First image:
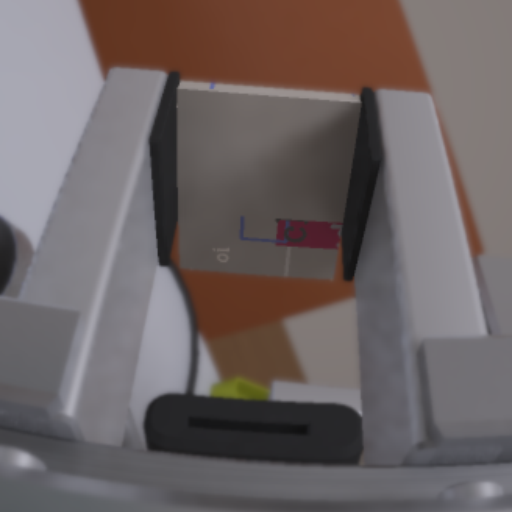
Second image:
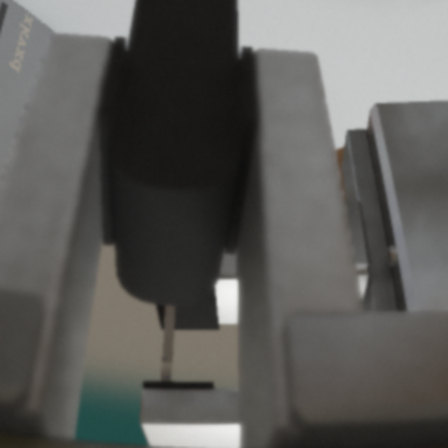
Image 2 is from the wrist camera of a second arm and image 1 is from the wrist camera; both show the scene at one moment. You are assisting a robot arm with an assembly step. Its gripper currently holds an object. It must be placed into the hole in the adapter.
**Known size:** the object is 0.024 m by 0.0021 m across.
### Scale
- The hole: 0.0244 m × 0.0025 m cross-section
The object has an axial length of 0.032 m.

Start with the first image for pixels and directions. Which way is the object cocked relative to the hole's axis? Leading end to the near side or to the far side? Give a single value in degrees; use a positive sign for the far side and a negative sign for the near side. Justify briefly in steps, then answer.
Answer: If it were straight, the object would be seen about 47° from end-on
It's seen about 47° from end-on
Its rear end leans 47 - 47 = 0°
Answer: 0
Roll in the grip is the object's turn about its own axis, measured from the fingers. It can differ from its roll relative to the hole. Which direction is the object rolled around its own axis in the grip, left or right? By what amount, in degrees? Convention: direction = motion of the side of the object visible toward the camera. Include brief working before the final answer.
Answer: Across its leading end, its midline runs from [180, 264] to [333, 276]
Square in the fingers, that would run from [180, 264] to [333, 276]
So it's rolled about 0°
Answer: 0°
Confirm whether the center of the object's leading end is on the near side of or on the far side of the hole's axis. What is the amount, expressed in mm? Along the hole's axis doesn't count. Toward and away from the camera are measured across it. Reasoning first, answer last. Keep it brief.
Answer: The first image: leading end at [256, 271], hole at [247, 425]
The second image: leading end at [170, 310], hole at [180, 175]
Let g be the gap along the axis, d the offset away from the first image's camera, and s the offset to the right in the first image
s ≈ 0.0 mm
In the first image it looks 24.2 mm out along the axis: 0.55 g + 0.84 d = 24.2
In the second image it looks 0.0 mm across the axis (right is positive): -1.0 d + 0.01 s = 0.0
Solving: g = 44.0 mm, d = 0.0 mm
Answer: 0.0 mm
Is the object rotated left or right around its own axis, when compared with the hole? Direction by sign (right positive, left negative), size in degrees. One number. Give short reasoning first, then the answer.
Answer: Across its leading end, its midline runs from [180, 264] to [333, 276]
Matched to the hole, that would run from [180, 264] to [333, 276]
So it's rolled about 0°
Answer: 0
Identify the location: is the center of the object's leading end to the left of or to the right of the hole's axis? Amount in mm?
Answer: 0.0 mm
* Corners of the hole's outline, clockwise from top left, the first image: [188, 415], [308, 423], [308, 433], [186, 425]
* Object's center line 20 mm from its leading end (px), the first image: [263, 166]
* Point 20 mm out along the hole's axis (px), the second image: [175, 246]
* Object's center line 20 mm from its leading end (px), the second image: [167, 351]
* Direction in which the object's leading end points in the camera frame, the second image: [0.09, -0.77, -0.63]
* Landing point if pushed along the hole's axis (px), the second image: [180, 175]
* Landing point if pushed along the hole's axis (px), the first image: [247, 425]
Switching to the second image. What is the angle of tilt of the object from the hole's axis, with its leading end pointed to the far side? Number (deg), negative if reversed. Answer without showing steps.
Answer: 0
